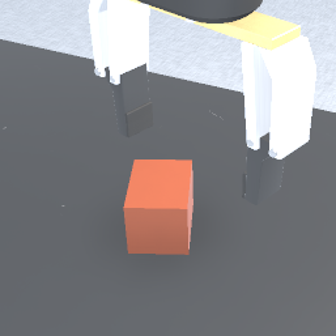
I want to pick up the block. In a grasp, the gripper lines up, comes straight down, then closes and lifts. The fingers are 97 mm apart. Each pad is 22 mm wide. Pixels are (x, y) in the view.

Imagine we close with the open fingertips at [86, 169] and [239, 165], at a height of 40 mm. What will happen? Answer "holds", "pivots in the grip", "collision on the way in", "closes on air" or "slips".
closes on air
